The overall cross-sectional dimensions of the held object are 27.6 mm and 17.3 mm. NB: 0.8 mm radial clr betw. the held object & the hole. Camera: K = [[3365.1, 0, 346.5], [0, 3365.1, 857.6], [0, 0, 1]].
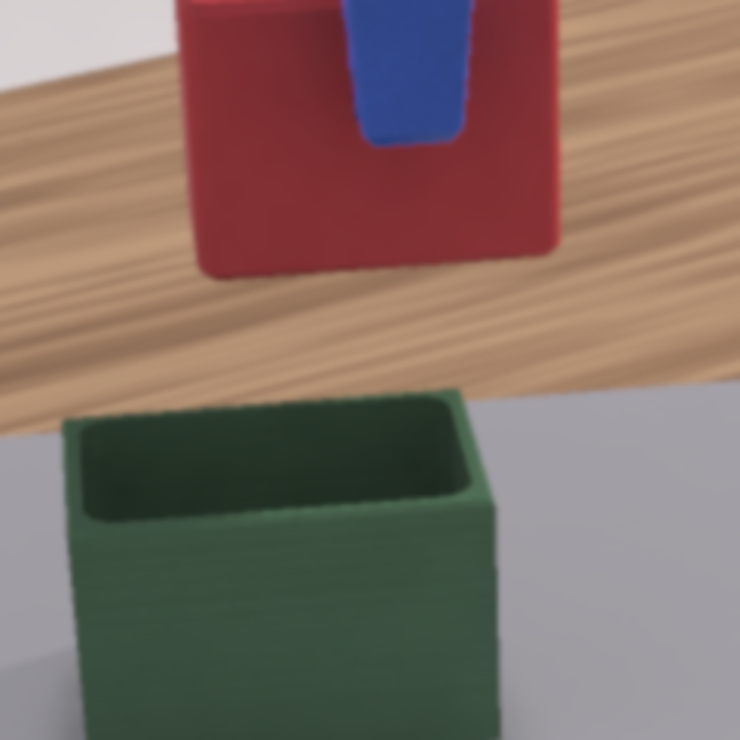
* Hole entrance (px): (271, 457)
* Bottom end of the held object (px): (371, 232)
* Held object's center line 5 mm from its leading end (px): (368, 170)
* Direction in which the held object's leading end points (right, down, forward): [0.04, 0.85, 0.52]
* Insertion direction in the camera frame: [0.04, 0.85, 0.52]
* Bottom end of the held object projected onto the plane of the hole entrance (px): (377, 388)
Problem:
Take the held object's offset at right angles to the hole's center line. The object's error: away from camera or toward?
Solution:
Away from the camera.
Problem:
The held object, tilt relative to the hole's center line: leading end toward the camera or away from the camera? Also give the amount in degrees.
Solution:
0.0°
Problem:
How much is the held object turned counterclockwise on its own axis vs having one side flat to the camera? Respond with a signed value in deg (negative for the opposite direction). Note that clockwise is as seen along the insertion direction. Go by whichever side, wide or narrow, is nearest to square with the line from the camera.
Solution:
4.7
